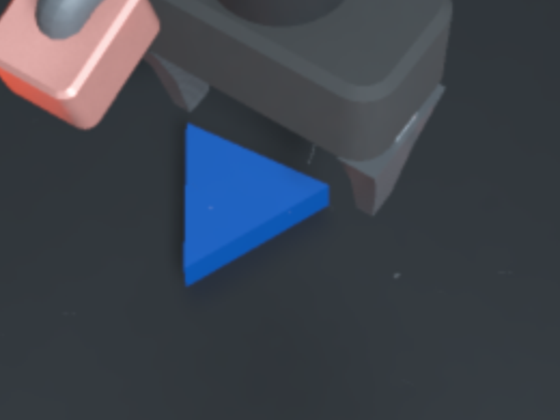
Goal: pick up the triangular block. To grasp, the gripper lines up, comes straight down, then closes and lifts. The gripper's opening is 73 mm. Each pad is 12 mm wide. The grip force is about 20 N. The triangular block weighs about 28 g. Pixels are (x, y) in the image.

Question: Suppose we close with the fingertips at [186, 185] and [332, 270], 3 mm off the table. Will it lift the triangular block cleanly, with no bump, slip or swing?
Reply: No.
